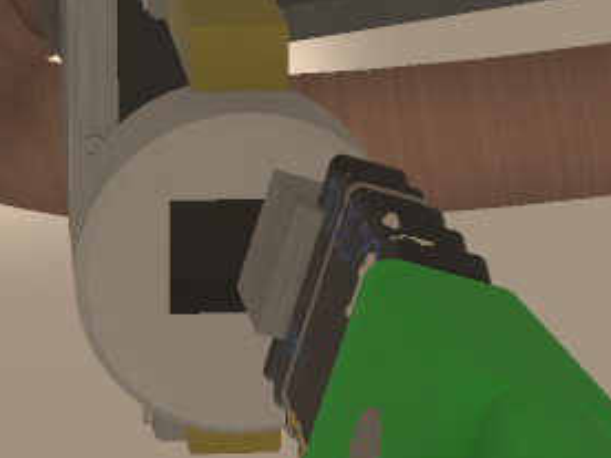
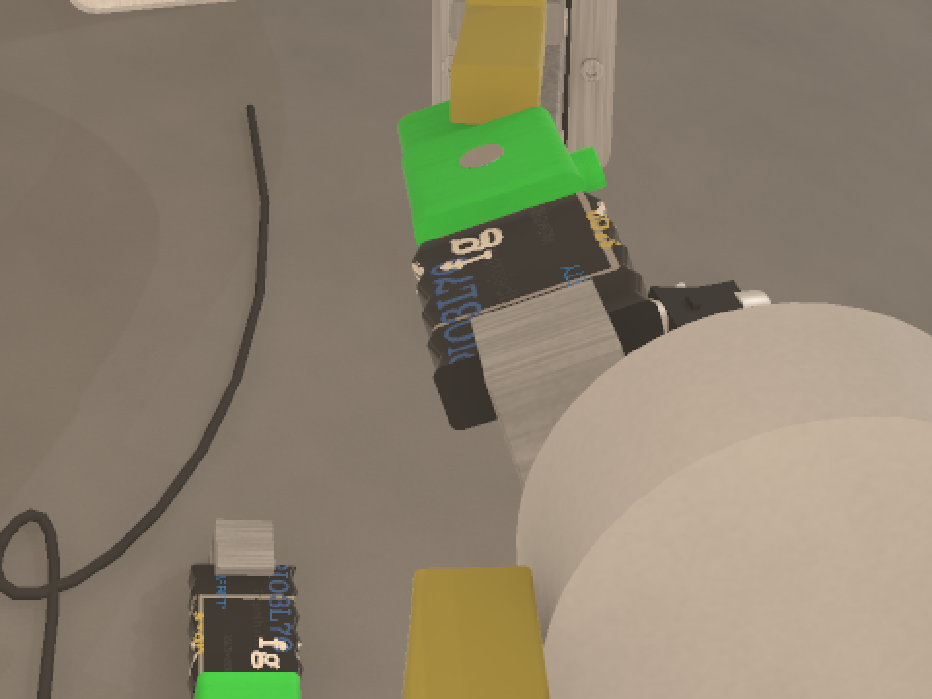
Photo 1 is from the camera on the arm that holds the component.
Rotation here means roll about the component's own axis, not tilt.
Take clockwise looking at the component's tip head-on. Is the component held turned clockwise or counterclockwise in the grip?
counterclockwise
